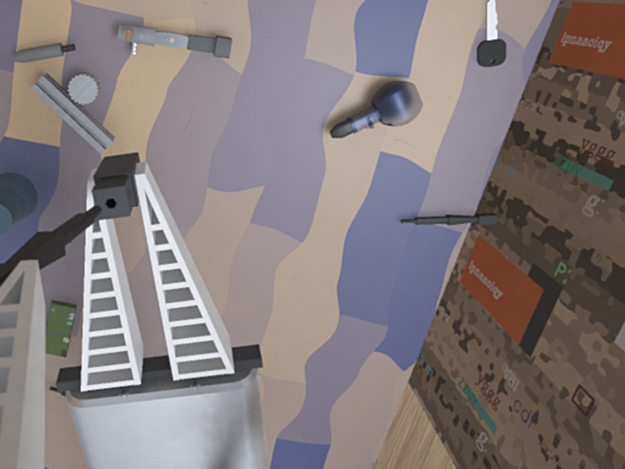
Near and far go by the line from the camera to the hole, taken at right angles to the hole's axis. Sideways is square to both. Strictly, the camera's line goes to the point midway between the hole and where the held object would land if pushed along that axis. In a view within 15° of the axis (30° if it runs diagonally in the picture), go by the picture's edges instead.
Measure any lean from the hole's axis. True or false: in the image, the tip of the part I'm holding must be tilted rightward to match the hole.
False
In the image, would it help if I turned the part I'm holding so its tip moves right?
No
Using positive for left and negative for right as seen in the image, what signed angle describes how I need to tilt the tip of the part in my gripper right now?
11°
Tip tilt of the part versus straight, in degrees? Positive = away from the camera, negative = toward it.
+2°
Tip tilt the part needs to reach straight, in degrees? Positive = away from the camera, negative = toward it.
-2°
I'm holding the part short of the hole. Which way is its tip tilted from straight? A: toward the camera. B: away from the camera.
B
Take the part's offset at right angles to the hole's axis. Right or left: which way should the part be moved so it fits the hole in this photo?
right
